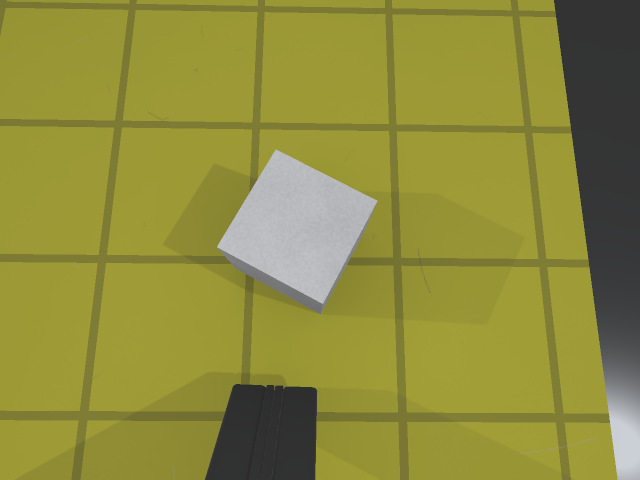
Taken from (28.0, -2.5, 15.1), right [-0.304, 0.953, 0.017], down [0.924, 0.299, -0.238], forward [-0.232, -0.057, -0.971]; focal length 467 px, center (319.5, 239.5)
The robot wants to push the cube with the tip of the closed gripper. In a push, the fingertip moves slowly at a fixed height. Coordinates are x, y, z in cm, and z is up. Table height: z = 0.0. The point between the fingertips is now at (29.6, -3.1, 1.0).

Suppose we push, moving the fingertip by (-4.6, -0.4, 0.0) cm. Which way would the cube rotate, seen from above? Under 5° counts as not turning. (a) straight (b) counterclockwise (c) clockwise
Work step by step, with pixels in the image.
The push goes from (274, 405) to (309, 252).
In the image, it goes mostly up.
The center of mass is at (299, 237). Projected to the push's height, it's at (300, 242).
The push's line passes right of the center of mass.
Pushing up, right of the center of mass, turns it counterclockwise.
Answer: b
